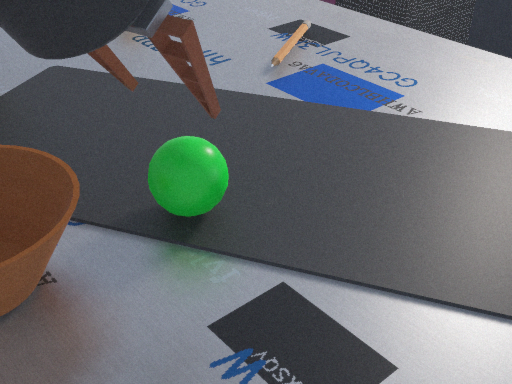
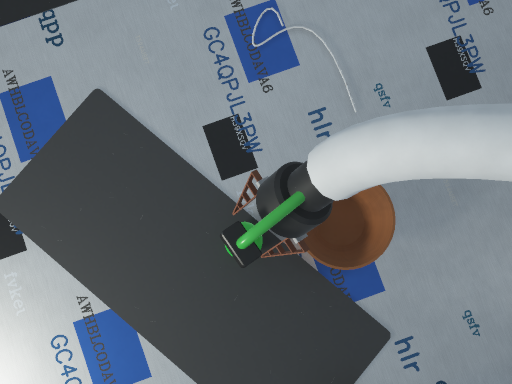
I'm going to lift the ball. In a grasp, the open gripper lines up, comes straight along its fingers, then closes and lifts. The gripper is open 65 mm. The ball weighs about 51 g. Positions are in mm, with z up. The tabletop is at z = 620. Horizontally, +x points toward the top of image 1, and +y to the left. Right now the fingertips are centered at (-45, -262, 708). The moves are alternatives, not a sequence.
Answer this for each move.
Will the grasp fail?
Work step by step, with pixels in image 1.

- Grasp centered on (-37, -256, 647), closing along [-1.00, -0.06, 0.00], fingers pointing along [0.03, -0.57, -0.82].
Open fingertips: (174, 153) and (169, 204)
Their height above the table: 27 mm
Way in: clear.
The fingers overlap it by 21 mm from their tips.
Width at the pads: 51 mm
Once gripped, the pads press on it about 20° from head-on.
Weight: about 51 g
Center of mass: (188, 176)
The pads can hold that.
Answer: No.

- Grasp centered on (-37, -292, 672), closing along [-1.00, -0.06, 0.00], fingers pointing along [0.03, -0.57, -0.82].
Open fingertips: (223, 122) and (225, 170)
Their height above the table: 52 mm
Way in: clear.
Between the pads: nothing. They close 5 mm to the side of it.
Answer: Yes.

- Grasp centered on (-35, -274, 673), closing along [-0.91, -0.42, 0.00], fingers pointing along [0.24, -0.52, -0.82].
Open fingertips: (180, 121) and (215, 164)
Their height above the table: 53 mm
Way in: clear.
The fingers overlap it by 4 mm from their tips.
They meet a corner or a slope.
That's too steep for friction to hold.
Answer: Yes.

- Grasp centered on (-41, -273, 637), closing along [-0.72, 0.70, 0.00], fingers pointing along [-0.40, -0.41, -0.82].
Open fingertips: (159, 211) and (231, 174)
Their height above the table: 17 mm
Way in: clear.
The fingers overlap it by 40 mm from their tips.
Width at the pads: 54 mm
Once gripped, the pads press on it head-on.
Weight: about 51 g
Center of mass: (188, 176)
The pads can hold that.
Answer: No.

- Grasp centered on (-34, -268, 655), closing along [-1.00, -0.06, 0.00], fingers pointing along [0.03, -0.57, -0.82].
Open fingertips: (191, 141) and (188, 190)
Their height above the table: 35 mm
Way in: clear.
The fingers overlap it by 21 mm from their tips.
Width at the pads: 51 mm
Once gripped, the pads press on it about 10° from head-on.
Weight: about 51 g
Center of mass: (188, 176)
The pads can hold that.
Answer: No.
